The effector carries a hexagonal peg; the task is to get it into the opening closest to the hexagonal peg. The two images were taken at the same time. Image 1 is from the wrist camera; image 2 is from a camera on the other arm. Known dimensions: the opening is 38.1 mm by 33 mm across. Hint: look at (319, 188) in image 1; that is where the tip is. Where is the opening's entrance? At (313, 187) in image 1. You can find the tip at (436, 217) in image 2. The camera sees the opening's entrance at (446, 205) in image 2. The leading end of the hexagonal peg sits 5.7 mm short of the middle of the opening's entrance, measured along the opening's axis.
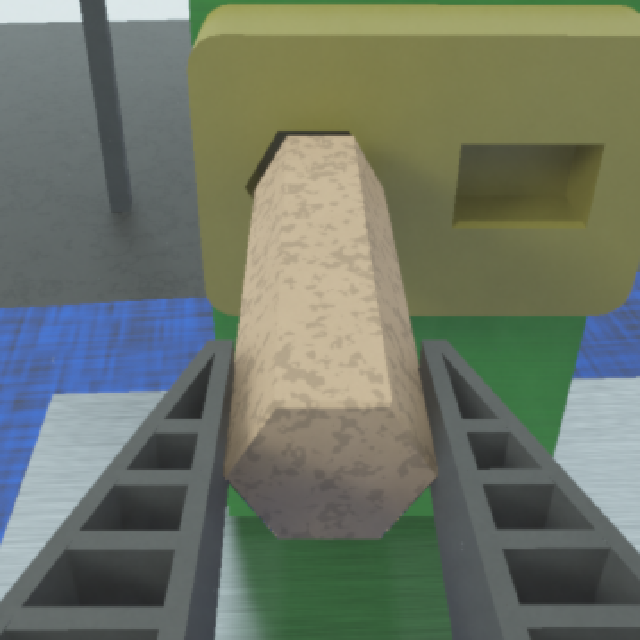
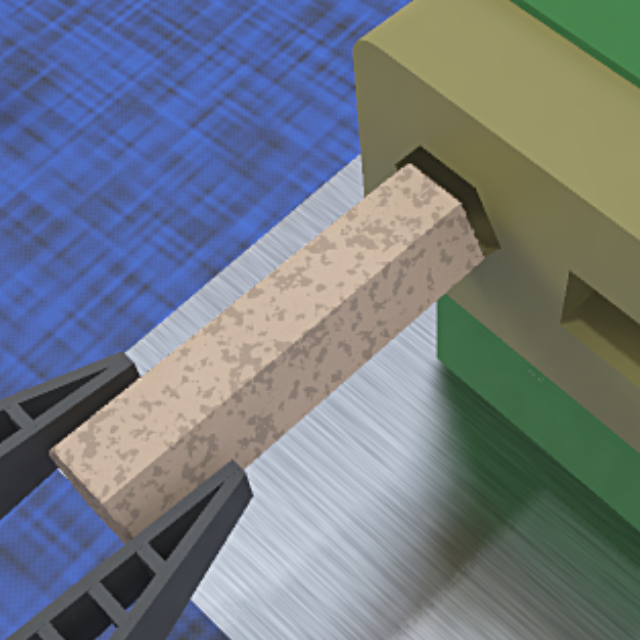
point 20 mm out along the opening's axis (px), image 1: (313, 220)

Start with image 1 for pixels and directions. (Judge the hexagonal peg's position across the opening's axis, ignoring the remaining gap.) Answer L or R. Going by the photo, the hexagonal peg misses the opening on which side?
R

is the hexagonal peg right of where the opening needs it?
yes
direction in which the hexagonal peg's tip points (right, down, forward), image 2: [0.69, -0.60, 0.40]
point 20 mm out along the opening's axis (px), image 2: (391, 252)
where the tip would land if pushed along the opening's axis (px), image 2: (451, 204)
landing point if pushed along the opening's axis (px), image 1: (319, 180)
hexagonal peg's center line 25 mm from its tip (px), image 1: (321, 232)
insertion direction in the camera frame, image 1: [-0.01, -0.55, 0.83]

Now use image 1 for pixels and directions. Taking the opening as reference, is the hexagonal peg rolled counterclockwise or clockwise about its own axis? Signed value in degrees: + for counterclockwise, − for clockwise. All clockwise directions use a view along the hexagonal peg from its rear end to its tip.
0
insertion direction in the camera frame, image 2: [0.69, -0.60, 0.40]
